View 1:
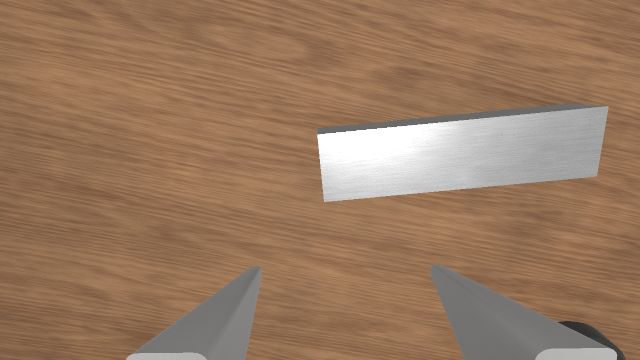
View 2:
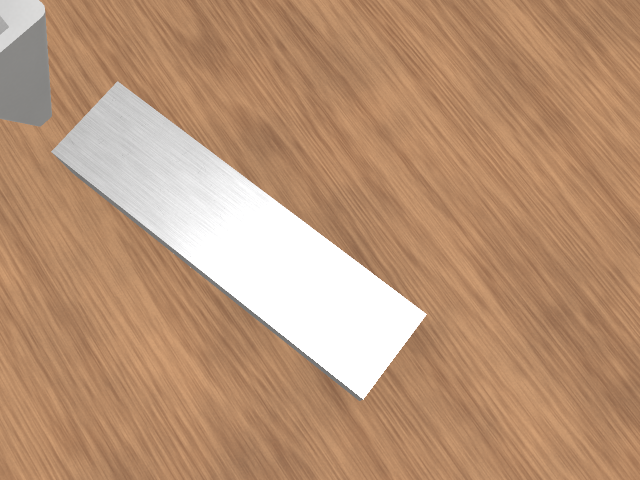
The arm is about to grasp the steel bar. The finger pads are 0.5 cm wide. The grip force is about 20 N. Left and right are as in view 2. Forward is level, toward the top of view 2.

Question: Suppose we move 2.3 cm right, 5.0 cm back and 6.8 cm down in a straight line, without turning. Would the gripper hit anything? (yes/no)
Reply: no
